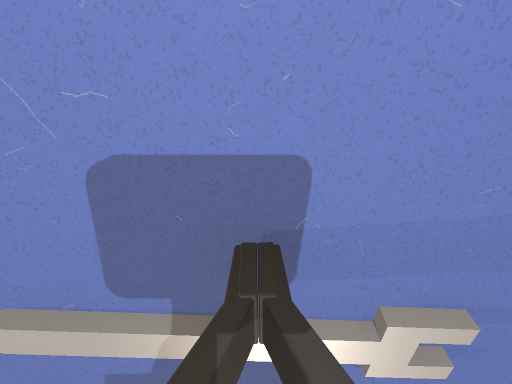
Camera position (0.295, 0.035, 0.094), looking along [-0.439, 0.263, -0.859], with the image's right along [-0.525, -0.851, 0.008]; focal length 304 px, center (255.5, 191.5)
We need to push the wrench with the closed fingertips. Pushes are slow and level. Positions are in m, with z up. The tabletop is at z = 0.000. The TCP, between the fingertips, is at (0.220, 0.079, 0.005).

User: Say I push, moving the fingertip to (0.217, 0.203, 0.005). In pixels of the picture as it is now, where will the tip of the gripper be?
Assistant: (54, 365)

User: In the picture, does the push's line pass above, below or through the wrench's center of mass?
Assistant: Above it

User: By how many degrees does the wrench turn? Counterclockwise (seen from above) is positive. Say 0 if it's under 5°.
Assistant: 18

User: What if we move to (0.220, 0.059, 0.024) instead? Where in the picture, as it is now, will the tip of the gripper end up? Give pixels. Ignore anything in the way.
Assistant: (311, 284)

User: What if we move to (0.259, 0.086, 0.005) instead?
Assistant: (182, 205)
